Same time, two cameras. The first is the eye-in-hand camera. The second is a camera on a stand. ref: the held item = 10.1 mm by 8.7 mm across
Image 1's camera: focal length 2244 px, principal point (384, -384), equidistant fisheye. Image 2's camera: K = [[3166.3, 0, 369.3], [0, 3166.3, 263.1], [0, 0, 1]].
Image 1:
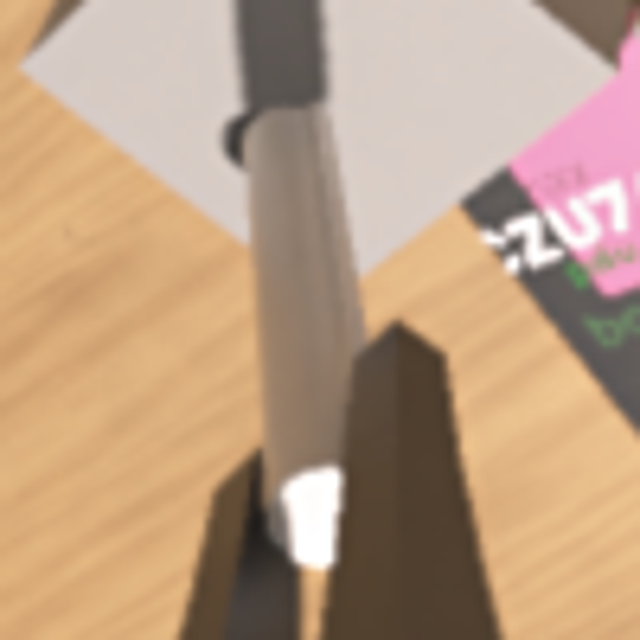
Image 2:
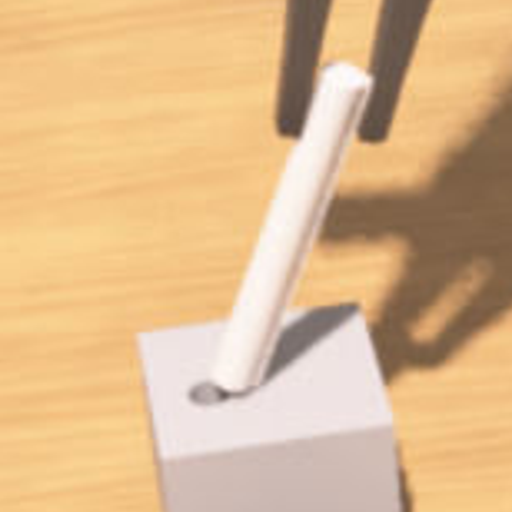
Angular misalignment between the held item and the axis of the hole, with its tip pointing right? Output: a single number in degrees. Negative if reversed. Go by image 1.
-9
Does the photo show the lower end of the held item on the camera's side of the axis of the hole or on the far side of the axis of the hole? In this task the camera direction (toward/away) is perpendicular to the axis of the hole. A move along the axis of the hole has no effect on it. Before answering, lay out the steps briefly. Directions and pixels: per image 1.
Image 1: tip at (285, 145), hole at (261, 145)
Image 2: tip at (230, 379), hole at (209, 393)
Let g be the gap along the axis, d the offset away from image 1's camera, and s the offset to the right in image 1
s ≈ 2.4 mm
In image 1 it looks -0.9 mm out along the axis: 0.64 g + 0.77 d - 0.01 s = -0.9
In image 2 it looks 2.3 mm out along the axis: 0.8 g - 0.27 d - 0.54 s = 2.3
Solving: g = 3.2 mm, d = -3.8 mm
So: camera's side
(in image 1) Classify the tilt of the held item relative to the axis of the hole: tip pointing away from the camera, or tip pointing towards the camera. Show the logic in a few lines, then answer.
Tip at (285, 145)
50 mm back along its center line: (310, 369)
If it were straight, that would be at (160, 490)
The difference has a component of 133.6 px towards the camera
At about 7.96 px/mm, that's 133.6 / 7.96 = 16.8 mm
Its rear end leans asin(16.8 / 50) = 20° that way, so its tip points away from the camera
So: away
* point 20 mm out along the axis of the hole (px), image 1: (215, 266)
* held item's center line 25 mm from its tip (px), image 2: (267, 279)
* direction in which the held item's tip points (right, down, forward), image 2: [-0.31, 0.80, 0.51]
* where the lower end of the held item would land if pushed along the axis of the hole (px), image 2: (232, 391)
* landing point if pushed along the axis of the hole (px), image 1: (292, 126)
